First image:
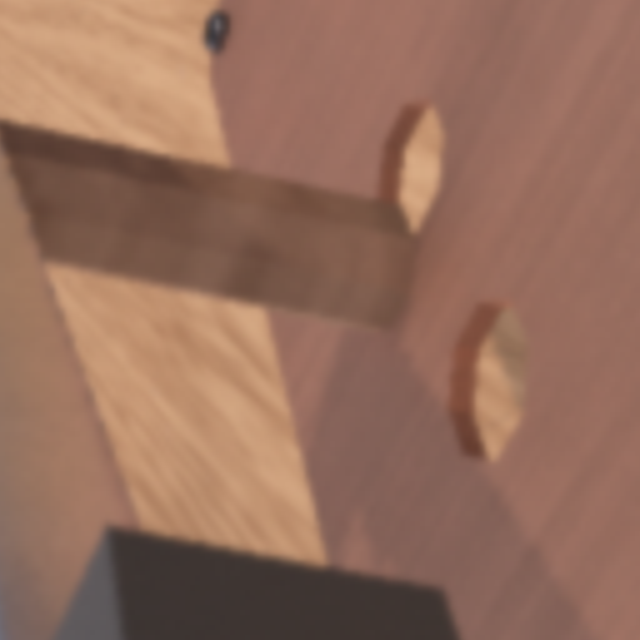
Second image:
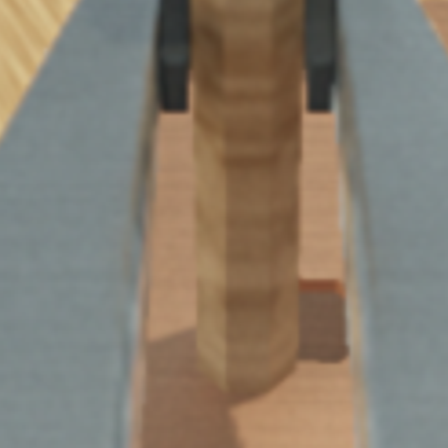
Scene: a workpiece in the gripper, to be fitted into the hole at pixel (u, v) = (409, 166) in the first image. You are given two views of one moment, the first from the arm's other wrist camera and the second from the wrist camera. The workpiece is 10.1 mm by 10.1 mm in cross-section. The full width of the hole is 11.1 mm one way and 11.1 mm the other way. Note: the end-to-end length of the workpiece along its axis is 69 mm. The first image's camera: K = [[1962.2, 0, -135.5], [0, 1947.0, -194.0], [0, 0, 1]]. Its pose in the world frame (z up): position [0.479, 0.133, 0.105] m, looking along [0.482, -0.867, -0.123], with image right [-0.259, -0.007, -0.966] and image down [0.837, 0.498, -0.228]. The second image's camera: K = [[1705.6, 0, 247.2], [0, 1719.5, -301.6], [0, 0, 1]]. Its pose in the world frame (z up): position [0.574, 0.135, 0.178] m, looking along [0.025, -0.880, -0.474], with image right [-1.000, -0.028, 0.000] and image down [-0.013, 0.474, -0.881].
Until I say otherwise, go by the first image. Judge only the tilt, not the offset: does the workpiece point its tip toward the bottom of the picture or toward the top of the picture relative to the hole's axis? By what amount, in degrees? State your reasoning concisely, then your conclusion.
Tip at (385, 268)
20 mm back along its center line: (154, 219)
If it were straight, that would be at (154, 219)
The difference has a component of 0.0 px toward the top of the picture
At about 12.52 px/mm, that's 0.0 / 12.52 = 0.0 mm
Its back end leans asin(0.0 / 20) = 0° that way
Final answer: 0°
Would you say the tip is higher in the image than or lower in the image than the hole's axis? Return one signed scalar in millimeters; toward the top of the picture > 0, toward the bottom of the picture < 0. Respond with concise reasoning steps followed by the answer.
Tip at (385, 268), hole at (409, 166)
Gap along the axis ≈ 0.2 mm
Pushed straight in, it lands at (387, 268)
Its miss has a component of 104.4 px toward the bottom of the picture
Scale that way ≈ 12.27 px/mm
Offset = 104.4 / 12.27 = 8.5 mm
Final answer: -8.5
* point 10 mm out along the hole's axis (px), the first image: (294, 141)
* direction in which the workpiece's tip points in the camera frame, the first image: [0.97, 0.23, 0.12]
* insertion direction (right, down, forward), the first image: [0.97, 0.23, 0.12]
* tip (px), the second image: (247, 352)
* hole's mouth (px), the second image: (317, 319)
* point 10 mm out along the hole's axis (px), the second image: (319, 249)
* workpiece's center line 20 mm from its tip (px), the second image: (247, 207)
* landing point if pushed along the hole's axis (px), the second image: (247, 353)
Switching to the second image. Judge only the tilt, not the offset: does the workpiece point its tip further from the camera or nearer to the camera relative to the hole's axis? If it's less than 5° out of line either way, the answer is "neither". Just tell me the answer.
neither
